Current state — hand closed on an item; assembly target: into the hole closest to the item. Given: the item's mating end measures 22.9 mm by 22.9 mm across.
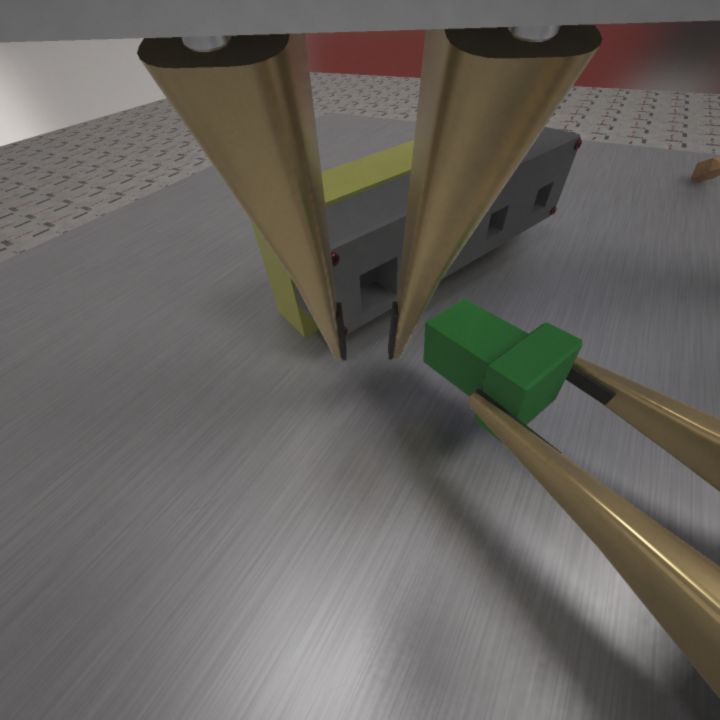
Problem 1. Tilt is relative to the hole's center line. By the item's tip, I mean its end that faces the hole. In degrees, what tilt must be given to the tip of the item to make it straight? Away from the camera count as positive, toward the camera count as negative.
-3.8°
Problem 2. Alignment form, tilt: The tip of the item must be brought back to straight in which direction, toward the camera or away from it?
The tip must be brought back 3.8° toward the camera.
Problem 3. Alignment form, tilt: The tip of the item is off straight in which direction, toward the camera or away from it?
The tip is off straight by 3.8° away from the camera.
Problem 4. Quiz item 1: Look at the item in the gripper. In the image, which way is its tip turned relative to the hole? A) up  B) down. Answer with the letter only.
B
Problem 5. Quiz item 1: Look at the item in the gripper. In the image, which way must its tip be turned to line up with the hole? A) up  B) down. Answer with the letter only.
A
